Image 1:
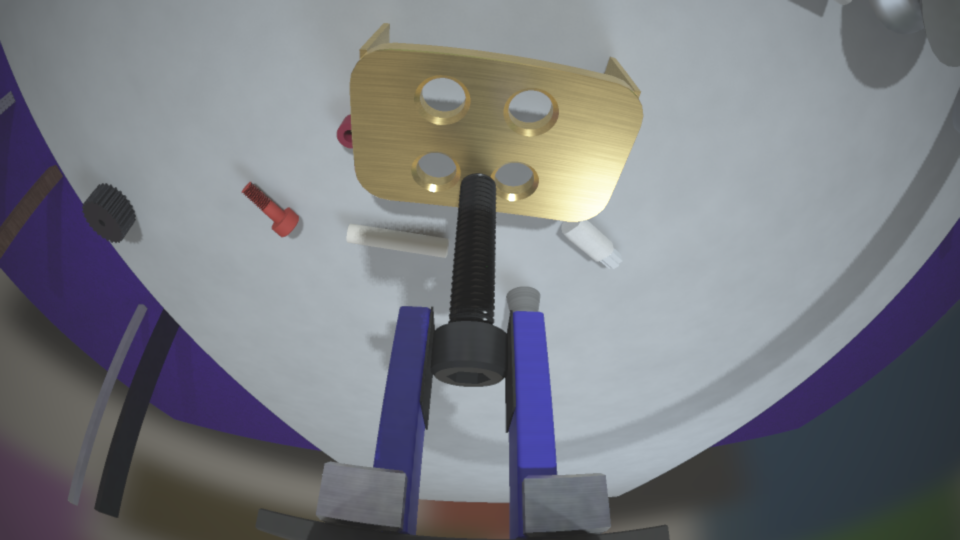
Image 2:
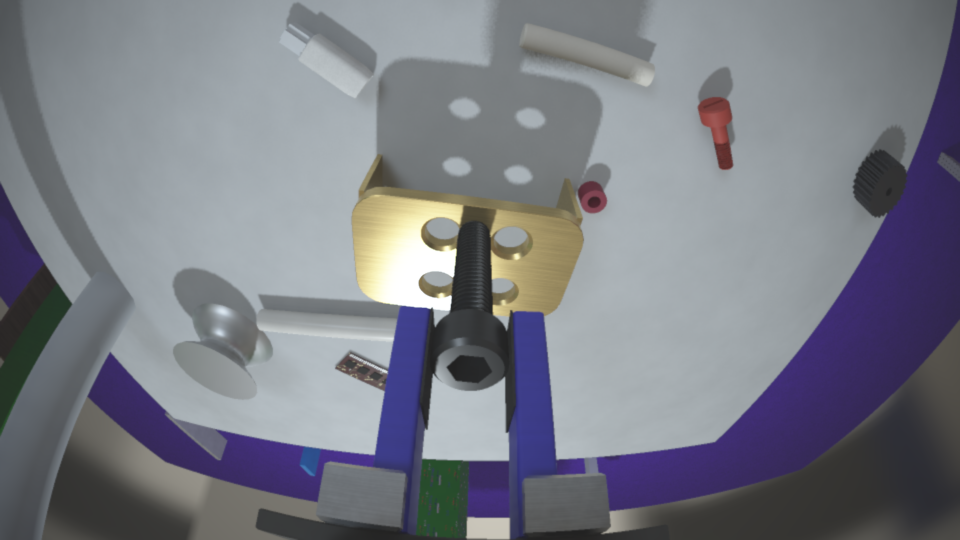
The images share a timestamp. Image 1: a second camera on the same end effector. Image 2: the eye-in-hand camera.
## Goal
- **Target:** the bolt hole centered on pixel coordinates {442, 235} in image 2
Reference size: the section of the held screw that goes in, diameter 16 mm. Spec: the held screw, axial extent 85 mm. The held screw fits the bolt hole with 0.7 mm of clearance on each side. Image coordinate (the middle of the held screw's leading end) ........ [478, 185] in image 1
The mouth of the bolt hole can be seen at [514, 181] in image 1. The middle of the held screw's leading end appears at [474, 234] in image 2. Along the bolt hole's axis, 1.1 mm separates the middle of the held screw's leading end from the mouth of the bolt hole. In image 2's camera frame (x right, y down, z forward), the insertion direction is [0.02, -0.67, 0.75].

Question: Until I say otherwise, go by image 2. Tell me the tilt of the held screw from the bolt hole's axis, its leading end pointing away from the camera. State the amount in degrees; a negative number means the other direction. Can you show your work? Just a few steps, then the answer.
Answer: If it were straight, the held screw would be seen about 37° from end-on
It's seen about 29° from end-on
Its back end leans 37 - 29 = 8° towards the camera, so its leading end points away from the camera
Final answer: 8
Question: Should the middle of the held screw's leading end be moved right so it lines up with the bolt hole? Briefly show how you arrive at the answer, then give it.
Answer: Leading end at [474, 234], bolt hole at [442, 235]
Gap along the axis ≈ 1.1 mm
Pushed straight in, it lands at [474, 232]
Its miss has a component of 31.8 px right
Scale that way ≈ 2.07 px/mm
Offset = 31.8 / 2.07 = 15.4 mm
Final answer: no
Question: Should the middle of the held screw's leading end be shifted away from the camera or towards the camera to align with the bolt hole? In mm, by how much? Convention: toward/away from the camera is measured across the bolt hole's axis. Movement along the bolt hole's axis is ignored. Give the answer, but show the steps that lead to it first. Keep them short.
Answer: Image 2: leading end at [474, 234], bolt hole at [442, 235]
Image 1: leading end at [478, 185], bolt hole at [514, 181]
Let g be the gap along the axis, d the offset away from image 2's camera, and s the offset to the right in image 2
s ≈ 15.4 mm
In image 2 it looks -2.7 mm out along the axis: 0.61 g + 0.79 d - 0.05 s = -2.7
In image 1 it looks 0.4 mm out along the axis: 0.6 g - 0.78 d - 0.18 s = 0.4
Solving: g = 1.1 mm, d = -3.3 mm
Final answer: away, 3.3 mm
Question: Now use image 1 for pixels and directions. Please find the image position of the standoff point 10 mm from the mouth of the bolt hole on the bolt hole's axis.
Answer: [515, 196]
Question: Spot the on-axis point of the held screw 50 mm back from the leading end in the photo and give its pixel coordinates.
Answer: [473, 285]
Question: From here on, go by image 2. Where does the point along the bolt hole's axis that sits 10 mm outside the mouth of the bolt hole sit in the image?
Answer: [440, 247]
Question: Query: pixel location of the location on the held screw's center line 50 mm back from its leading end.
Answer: [471, 299]
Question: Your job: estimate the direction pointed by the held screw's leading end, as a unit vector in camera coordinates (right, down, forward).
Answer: [0.01, -0.56, 0.83]
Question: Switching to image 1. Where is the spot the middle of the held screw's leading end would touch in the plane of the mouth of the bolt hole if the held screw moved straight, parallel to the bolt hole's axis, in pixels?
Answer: [478, 183]
